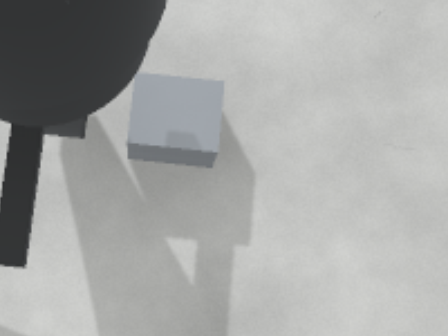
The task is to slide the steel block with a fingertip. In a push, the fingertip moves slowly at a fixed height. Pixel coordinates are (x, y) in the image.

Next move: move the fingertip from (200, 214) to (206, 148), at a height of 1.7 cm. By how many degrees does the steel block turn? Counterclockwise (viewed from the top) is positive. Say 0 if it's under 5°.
23
